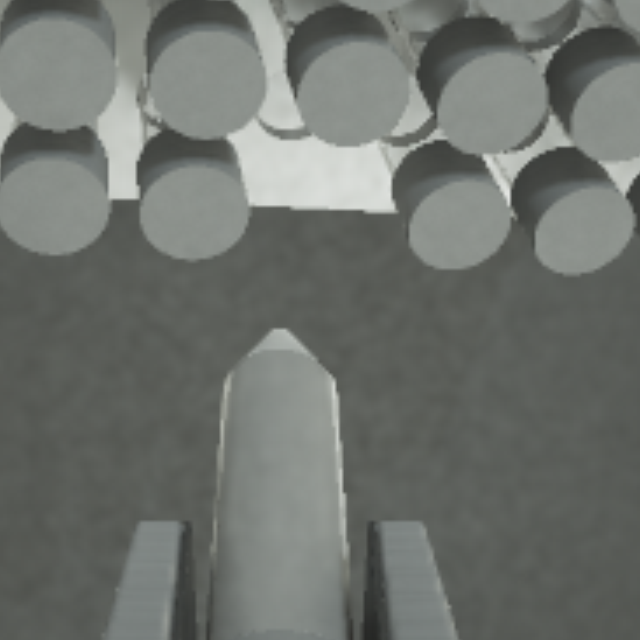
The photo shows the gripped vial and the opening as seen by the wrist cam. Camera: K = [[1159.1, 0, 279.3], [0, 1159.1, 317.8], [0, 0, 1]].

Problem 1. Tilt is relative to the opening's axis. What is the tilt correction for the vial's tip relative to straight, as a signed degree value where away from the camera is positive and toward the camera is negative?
-6.3°
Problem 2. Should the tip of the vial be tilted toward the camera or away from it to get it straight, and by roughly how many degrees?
Toward the camera, 6.3°
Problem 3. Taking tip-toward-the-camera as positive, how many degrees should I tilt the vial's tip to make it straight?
6.3 degrees
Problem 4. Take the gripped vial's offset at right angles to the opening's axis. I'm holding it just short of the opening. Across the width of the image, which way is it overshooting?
To the left.
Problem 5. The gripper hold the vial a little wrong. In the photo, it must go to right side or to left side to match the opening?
Right side
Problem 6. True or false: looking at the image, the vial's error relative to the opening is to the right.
False
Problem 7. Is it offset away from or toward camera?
Toward
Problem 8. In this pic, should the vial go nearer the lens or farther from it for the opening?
Farther
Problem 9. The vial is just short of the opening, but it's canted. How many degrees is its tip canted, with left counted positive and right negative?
-6.5°
